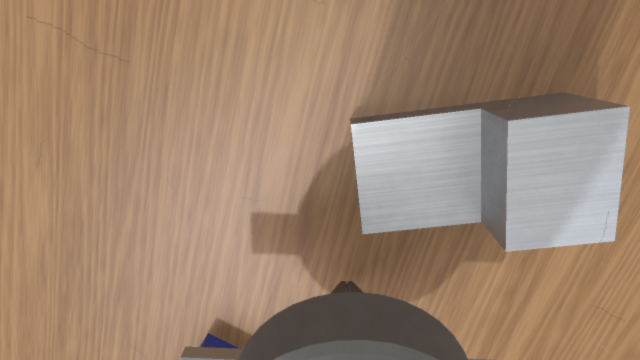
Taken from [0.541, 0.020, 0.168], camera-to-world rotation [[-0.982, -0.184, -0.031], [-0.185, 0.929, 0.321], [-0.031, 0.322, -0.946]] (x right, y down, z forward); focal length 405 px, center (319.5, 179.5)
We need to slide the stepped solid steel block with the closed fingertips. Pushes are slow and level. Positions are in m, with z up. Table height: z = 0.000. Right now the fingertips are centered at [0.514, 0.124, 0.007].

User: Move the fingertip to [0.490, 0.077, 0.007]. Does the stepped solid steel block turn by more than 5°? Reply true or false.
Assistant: true

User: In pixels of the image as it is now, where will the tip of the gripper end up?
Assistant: [424, 207]
